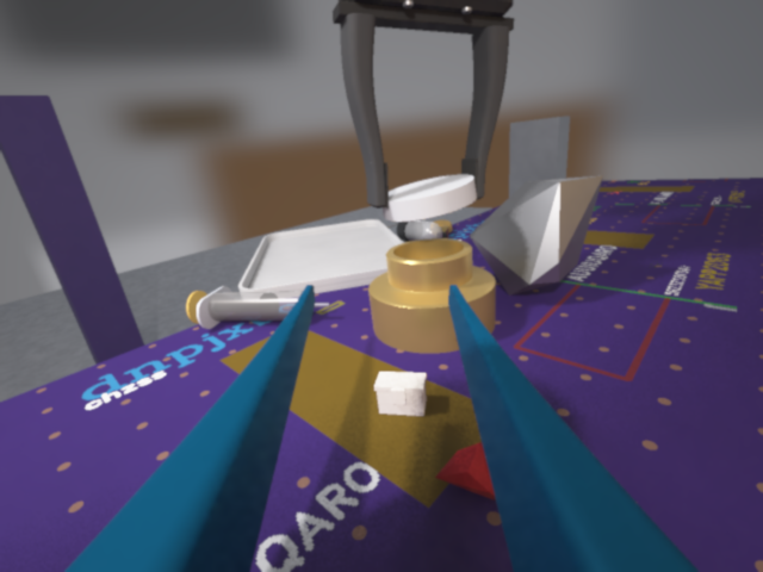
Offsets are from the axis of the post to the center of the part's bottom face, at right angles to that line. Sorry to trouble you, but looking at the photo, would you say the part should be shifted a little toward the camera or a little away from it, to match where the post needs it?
toward
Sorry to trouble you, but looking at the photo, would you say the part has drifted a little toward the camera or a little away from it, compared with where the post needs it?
away
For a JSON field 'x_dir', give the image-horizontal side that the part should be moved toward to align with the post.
left
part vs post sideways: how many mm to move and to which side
2.4 mm, left
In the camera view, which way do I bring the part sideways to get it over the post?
To the left
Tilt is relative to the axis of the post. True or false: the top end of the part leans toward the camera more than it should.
True
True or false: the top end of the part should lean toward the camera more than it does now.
False
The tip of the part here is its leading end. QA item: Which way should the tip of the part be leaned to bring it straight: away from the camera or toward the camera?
The tip should be leaned 3.3° toward the camera.
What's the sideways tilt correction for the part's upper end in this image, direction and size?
Right, 7.1°
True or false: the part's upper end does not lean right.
true
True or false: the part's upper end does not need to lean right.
false
